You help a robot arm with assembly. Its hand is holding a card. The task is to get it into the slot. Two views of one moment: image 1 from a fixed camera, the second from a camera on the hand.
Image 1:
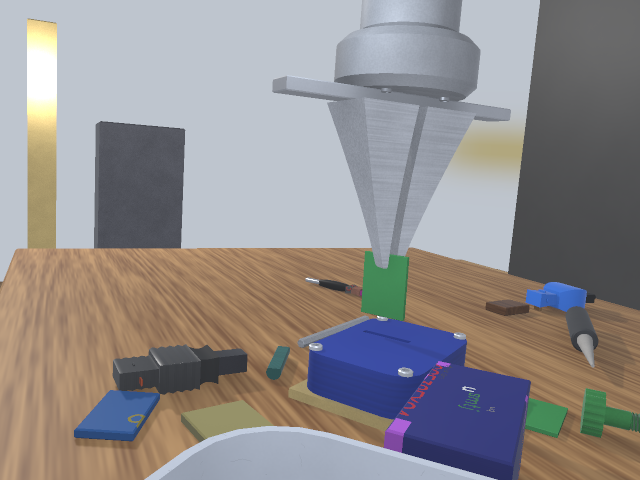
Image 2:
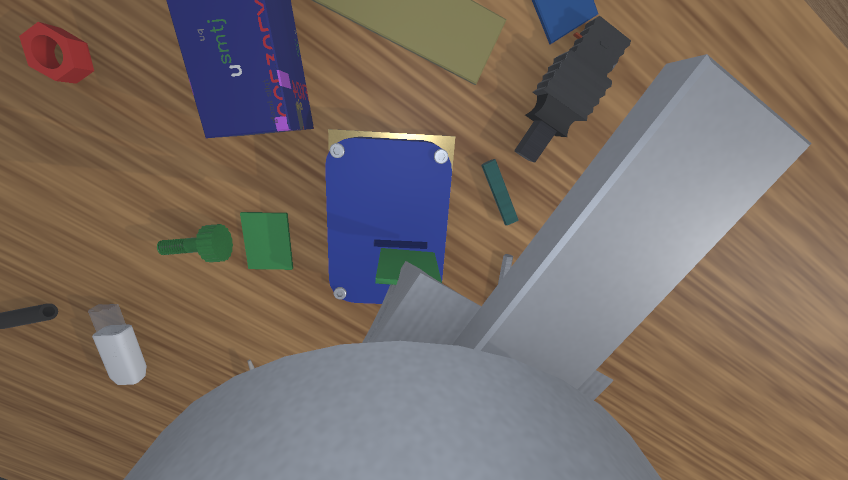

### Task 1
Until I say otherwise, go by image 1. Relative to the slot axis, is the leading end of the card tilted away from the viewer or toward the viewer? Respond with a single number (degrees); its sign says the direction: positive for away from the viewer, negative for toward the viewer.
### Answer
0

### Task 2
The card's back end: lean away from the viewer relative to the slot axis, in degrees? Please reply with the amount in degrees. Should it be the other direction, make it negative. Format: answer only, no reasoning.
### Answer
0

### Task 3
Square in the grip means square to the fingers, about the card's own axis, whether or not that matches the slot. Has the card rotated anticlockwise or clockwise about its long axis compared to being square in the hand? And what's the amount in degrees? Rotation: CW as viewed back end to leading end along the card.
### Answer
Anticlockwise, 26 deg

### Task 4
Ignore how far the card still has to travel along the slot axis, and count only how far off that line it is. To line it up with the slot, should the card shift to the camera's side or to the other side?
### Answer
the camera's side

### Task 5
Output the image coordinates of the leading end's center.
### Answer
x=382, y=316

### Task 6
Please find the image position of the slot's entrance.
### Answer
x=386, y=336

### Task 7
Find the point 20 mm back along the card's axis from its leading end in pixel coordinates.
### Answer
x=385, y=277

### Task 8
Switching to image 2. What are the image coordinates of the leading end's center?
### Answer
x=407, y=252

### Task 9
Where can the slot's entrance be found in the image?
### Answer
x=400, y=244

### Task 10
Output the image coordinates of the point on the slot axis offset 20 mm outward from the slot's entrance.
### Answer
x=399, y=260

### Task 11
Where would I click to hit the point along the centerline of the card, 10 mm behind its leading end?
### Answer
x=407, y=260

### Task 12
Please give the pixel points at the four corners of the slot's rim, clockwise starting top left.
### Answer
x=373, y=239, x=427, y=241, x=427, y=249, x=373, y=246

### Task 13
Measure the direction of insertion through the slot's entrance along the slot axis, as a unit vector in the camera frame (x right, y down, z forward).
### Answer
[-0.01, -0.34, 0.94]

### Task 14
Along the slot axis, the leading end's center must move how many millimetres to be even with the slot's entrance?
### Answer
10 mm

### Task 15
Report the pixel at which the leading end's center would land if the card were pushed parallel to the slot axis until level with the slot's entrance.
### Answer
x=407, y=244

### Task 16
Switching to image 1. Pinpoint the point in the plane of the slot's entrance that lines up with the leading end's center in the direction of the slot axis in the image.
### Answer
x=380, y=334

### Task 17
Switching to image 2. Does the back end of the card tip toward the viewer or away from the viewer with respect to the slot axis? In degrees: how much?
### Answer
0 deg

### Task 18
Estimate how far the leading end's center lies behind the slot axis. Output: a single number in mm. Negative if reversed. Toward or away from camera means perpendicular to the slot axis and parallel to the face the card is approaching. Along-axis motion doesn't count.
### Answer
0
